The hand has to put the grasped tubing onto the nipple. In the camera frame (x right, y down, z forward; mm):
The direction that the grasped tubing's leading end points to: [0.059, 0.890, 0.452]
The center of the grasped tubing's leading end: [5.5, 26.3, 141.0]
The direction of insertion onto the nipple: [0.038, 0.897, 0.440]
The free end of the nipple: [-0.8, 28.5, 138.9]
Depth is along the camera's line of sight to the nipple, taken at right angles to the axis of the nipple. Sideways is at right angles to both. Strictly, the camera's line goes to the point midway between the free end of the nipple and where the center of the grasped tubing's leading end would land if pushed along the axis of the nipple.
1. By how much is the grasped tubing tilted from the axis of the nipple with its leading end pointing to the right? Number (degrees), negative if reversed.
1
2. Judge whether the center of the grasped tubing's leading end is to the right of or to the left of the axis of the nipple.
right
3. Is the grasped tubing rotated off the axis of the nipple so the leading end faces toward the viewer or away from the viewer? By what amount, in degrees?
away, 1°
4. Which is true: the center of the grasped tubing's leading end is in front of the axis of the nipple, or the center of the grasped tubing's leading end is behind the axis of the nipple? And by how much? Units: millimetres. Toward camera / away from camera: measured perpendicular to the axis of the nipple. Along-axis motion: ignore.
behind, 3 mm
